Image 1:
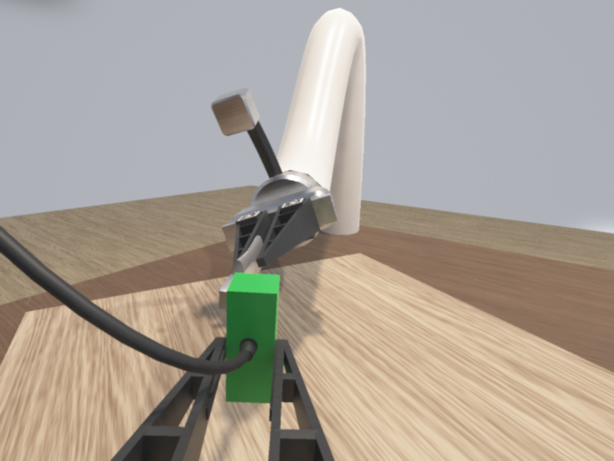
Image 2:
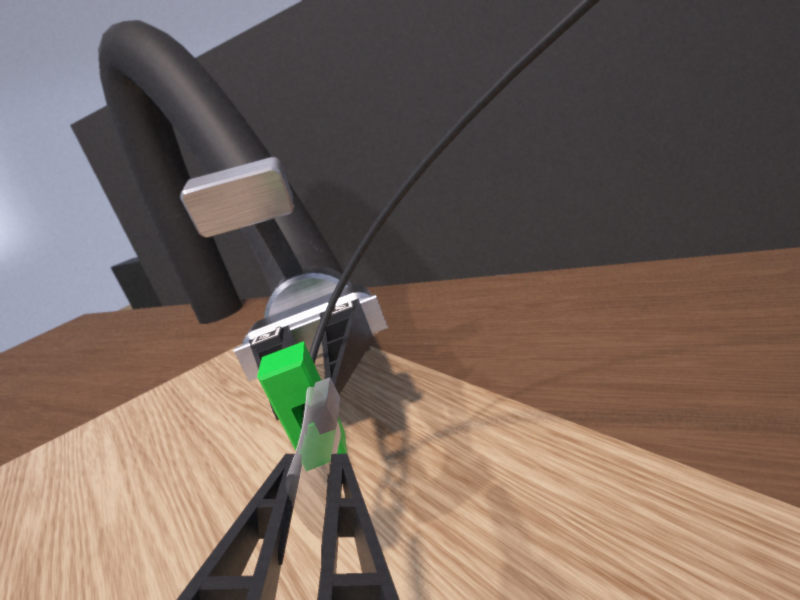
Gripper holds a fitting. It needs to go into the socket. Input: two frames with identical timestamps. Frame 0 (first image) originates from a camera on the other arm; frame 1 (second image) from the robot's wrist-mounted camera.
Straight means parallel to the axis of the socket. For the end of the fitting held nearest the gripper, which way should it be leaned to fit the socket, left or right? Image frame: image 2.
right
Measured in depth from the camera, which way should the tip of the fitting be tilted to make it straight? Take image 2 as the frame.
Away from the camera
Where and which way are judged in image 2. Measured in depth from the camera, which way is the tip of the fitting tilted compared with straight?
Toward the camera
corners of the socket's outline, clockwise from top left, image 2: (290,408), (307,402), (317,423), (301,429)
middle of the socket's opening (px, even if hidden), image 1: (254,320)
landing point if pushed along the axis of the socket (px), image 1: (224,301)
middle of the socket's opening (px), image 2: (304,415)
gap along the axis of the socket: 1.0 mm
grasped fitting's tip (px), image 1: (225,300)
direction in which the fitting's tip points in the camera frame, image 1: [-0.09, 0.26, -0.96]
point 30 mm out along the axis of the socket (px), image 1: (262,289)
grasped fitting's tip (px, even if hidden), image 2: (328,388)
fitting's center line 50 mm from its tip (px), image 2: (312,488)
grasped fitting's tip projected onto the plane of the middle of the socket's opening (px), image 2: (327,387)
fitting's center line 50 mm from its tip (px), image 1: (254,259)
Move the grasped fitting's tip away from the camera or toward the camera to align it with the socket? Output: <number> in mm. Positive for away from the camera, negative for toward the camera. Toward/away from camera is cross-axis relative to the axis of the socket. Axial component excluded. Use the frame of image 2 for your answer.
11.8
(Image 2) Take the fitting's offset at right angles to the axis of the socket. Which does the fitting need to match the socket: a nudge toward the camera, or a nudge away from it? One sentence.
It needs a nudge away from the camera.
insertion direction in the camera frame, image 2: [-0.18, -0.31, 0.93]
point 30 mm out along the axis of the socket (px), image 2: (301,468)
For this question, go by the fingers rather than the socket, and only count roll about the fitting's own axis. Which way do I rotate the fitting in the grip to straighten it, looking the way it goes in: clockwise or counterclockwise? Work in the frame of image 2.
clockwise
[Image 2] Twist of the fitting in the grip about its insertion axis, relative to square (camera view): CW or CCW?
CCW
